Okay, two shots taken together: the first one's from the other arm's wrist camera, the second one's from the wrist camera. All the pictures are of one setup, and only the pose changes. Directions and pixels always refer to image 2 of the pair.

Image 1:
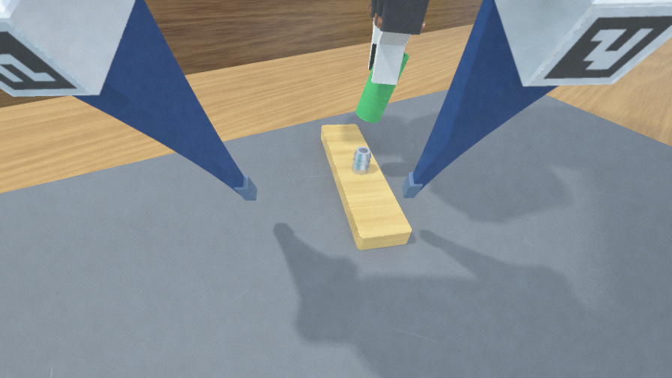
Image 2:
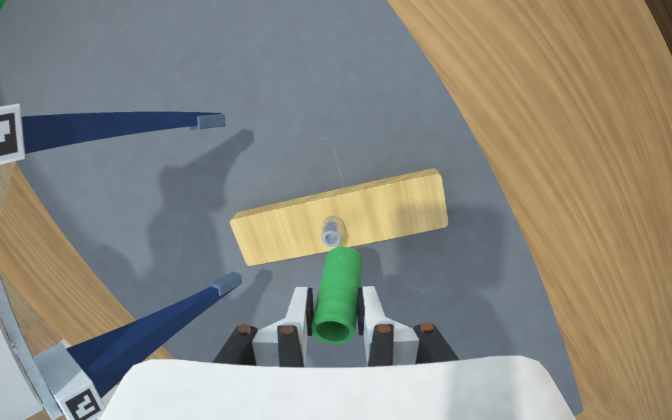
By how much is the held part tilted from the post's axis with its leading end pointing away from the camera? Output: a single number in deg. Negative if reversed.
-12
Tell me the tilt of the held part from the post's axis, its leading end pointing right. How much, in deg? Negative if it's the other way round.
2
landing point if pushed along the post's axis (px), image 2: (346, 238)
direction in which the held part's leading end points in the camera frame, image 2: [0.12, -0.56, 0.82]
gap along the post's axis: 23.3 mm

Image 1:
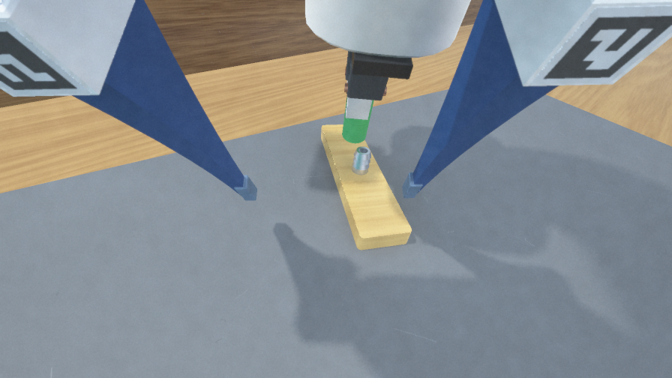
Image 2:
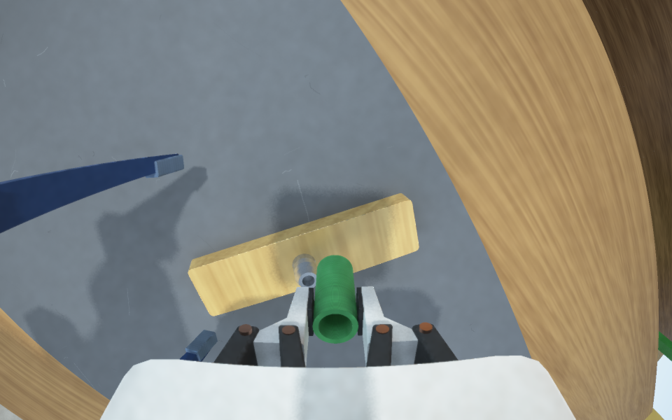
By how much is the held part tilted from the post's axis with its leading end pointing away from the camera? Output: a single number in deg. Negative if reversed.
3
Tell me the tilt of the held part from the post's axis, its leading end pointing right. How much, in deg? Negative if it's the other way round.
11
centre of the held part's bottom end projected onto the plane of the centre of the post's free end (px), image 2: (333, 266)
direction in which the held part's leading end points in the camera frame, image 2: [-0.01, -0.37, 0.93]
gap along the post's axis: 4.1 mm

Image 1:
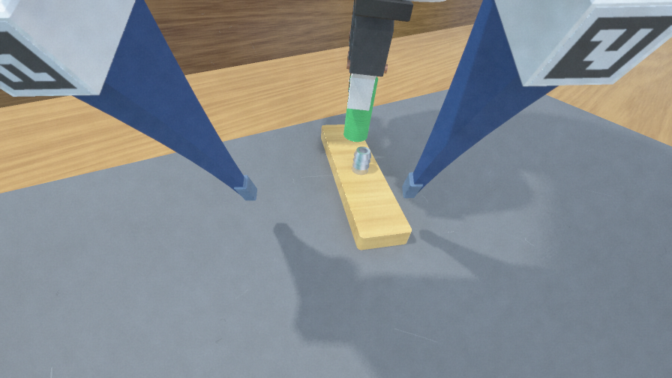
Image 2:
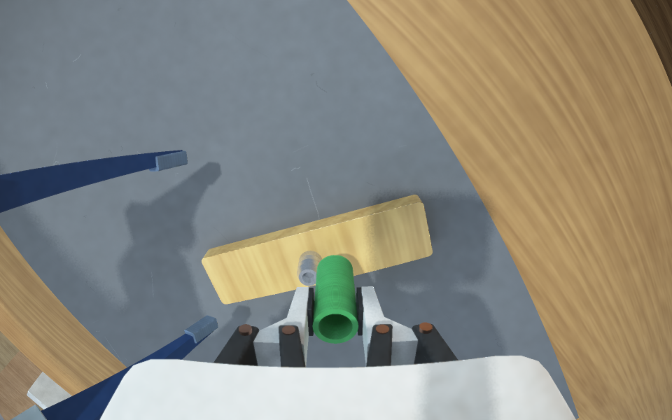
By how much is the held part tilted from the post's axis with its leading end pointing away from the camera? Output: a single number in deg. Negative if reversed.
0
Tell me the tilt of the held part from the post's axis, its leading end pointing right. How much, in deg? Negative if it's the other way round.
-1
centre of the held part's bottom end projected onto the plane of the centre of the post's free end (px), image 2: (334, 267)
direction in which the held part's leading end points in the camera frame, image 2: [-0.01, -0.37, 0.93]
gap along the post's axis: 3.2 mm

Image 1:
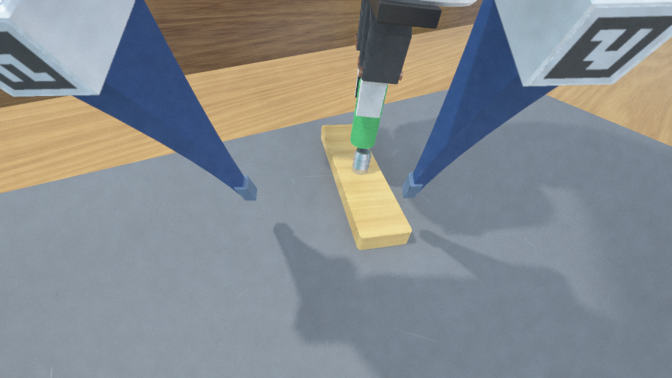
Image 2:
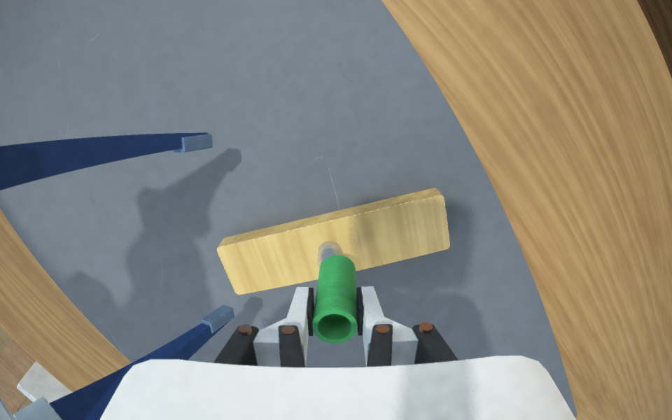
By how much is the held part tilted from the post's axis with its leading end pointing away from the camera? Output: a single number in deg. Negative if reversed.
0
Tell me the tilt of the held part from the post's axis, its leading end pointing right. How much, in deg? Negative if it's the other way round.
2
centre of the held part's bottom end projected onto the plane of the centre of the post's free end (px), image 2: (337, 265)
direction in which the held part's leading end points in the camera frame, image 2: [0.03, -0.38, 0.93]
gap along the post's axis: 4.9 mm
